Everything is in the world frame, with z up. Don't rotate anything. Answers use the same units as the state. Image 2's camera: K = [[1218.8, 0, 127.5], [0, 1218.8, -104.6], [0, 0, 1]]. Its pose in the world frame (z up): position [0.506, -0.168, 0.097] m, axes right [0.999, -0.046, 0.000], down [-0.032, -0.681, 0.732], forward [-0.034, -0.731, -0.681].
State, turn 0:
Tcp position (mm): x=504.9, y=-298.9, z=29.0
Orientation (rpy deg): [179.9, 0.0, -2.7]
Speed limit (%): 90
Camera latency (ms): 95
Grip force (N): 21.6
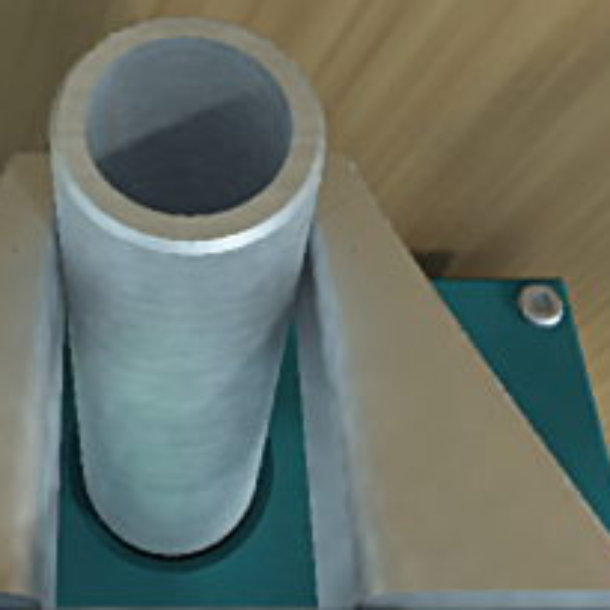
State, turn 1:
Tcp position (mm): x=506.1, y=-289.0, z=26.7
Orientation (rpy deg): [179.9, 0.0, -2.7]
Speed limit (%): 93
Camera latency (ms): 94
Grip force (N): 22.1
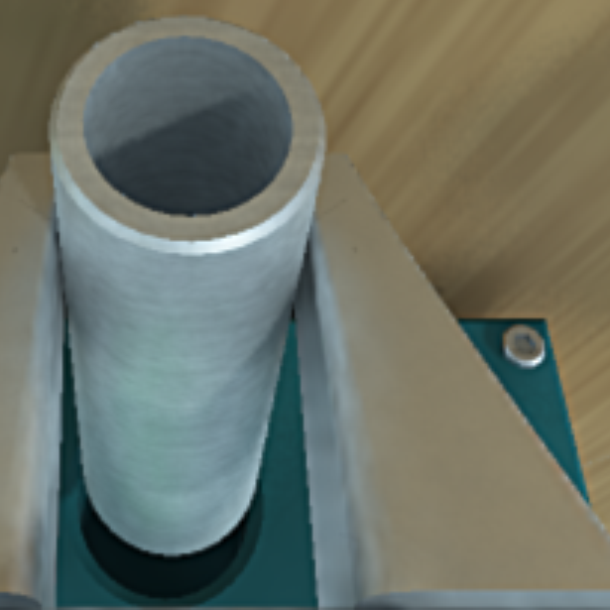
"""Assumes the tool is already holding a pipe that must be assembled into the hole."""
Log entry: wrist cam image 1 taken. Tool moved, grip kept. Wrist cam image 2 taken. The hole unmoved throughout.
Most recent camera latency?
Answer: 94 ms
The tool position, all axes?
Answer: x=506.1, y=-289.0, z=26.7
